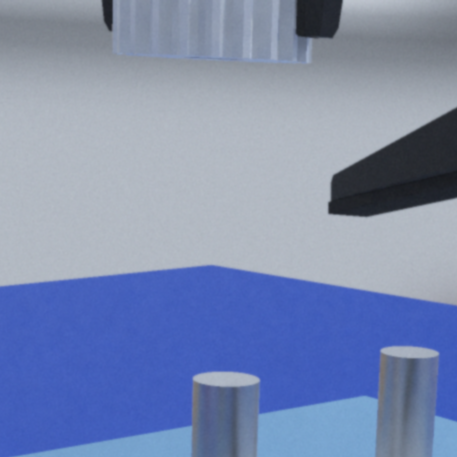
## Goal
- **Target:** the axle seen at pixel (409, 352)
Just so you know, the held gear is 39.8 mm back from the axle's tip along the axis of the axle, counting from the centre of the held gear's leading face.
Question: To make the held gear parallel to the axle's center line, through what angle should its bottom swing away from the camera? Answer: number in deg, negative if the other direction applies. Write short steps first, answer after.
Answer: If it were straight, the held gear would be seen about 91° from end-on
It's seen about 91° from end-on
Its top leans 91 - 91 = 0°
Answer: 0

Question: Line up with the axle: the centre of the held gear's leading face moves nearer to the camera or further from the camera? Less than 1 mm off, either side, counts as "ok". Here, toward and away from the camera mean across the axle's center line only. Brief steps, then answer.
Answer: Bottom at (212, 58), axle at (409, 352)
Gap along the axis ≈ 39.8 mm
Pushed straight on, it lands at (206, 315)
Its miss has a component of 28.3 px further from the camera
Scale that way ≈ 1.21 px/mm
Offset = 28.3 / 1.21 = 23.4 mm
Answer: Nearer

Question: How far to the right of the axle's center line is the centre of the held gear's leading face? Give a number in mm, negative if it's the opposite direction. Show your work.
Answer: Bottom at (212, 58), axle at (409, 352)
Gap along the axis ≈ 39.8 mm
Pushed straight on, it lands at (206, 315)
Its miss has a component of 204.0 px to the left
Scale that way ≈ 6.62 px/mm
Offset = 204.0 / 6.62 = 30.8 mm
Answer: -30.8

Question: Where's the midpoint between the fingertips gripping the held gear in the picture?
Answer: (217, 34)

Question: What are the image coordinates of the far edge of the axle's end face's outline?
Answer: (407, 346)

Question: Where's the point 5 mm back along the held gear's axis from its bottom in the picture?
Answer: (213, 24)

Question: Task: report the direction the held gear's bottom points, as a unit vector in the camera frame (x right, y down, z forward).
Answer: [-0.04, 0.97, 0.22]

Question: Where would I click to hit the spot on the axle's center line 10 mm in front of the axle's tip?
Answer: (413, 282)

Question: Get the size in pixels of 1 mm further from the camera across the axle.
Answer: 1.5

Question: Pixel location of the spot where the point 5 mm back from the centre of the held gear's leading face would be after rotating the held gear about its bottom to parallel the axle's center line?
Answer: (213, 24)

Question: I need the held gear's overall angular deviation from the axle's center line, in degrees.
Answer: 0 degrees
